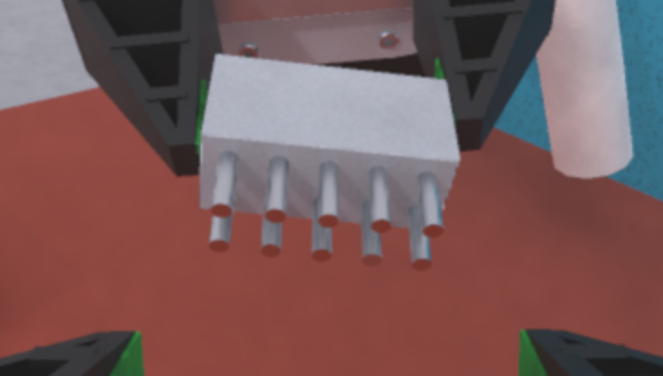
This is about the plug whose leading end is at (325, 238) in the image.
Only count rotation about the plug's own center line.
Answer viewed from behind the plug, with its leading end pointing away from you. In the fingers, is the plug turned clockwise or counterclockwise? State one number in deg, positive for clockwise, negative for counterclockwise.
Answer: -12
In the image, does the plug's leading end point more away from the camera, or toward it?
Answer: Toward
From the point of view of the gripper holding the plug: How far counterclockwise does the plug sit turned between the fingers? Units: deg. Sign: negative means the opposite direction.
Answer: 12
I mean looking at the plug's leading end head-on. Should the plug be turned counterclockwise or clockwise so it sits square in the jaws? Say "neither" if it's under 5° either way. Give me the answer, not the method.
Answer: Counterclockwise
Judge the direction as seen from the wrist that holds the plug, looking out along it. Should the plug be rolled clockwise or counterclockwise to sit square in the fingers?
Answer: Clockwise
